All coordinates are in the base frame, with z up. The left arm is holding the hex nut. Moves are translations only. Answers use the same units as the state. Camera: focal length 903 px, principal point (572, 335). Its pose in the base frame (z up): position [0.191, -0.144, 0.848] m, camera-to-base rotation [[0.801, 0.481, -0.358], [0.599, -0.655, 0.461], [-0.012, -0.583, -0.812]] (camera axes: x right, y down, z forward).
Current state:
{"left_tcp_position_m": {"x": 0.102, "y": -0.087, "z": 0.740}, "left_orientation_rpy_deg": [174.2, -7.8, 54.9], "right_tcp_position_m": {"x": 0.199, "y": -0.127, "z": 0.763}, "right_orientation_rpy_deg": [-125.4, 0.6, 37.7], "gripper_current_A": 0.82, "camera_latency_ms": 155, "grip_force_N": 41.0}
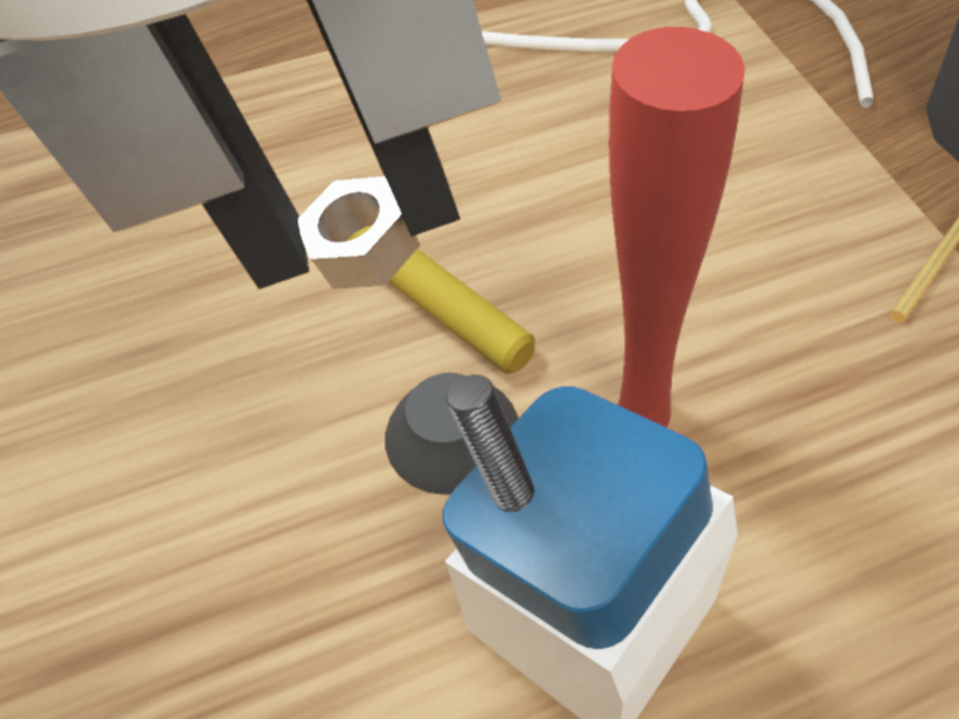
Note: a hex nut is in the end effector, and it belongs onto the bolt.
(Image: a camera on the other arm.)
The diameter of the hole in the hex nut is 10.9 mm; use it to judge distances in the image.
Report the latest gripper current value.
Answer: 0.82 A
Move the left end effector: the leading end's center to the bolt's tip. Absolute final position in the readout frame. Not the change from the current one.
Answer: {"x": 0.115, "y": -0.082, "z": 0.701}
